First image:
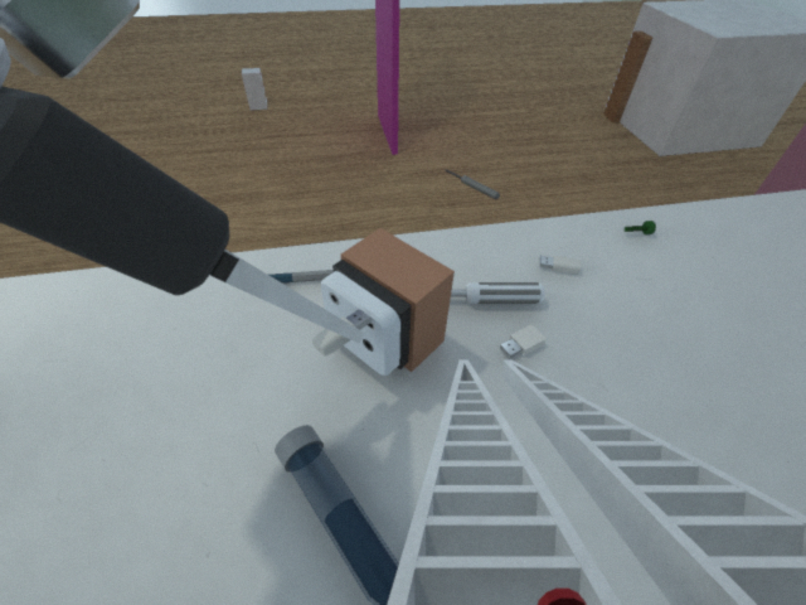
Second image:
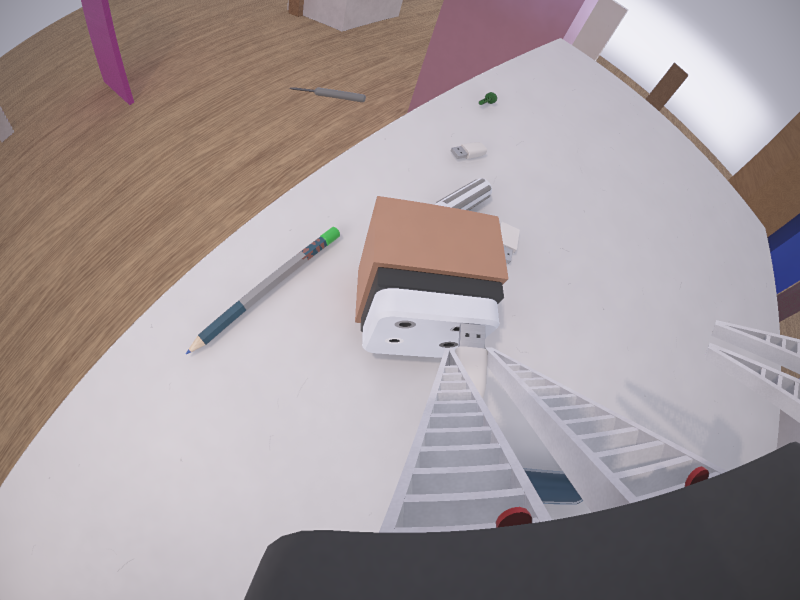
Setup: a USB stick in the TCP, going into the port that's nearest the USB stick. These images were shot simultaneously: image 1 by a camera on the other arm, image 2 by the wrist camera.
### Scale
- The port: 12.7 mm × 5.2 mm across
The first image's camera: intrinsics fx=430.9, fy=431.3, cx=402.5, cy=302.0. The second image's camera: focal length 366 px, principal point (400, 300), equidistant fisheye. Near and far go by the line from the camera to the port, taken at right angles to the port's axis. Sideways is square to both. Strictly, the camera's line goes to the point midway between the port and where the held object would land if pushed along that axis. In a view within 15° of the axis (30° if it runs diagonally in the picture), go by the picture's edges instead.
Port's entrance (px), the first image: (366, 322)
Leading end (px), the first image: (365, 315)
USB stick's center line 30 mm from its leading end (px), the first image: (326, 342)
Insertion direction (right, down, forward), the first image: [0.66, -0.54, 0.52]
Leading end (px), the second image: (472, 325)
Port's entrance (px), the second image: (465, 329)
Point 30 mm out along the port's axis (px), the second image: (468, 389)
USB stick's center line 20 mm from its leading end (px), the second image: (470, 366)
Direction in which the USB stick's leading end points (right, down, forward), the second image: [0.12, -0.91, 0.39]
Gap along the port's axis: 0.9 mm
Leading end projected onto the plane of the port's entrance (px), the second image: (472, 323)
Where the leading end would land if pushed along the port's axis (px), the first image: (366, 314)
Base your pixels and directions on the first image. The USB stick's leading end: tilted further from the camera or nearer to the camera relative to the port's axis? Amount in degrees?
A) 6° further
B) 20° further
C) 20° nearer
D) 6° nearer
D
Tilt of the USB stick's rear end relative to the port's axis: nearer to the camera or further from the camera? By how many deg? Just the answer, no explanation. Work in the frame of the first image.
Further, 6°
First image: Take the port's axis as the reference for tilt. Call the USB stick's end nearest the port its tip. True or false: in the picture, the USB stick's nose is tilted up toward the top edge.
False
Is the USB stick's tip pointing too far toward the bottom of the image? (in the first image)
Yes
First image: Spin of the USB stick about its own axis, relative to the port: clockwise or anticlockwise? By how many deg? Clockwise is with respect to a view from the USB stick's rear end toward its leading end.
Anticlockwise, 13°
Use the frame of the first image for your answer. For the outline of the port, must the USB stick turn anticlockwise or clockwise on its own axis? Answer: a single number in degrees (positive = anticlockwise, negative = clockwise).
-13
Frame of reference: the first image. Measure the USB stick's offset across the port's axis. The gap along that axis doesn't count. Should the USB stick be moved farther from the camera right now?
Yes
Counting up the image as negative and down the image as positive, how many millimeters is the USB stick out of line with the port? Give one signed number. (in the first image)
-3.8 mm
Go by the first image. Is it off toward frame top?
Yes
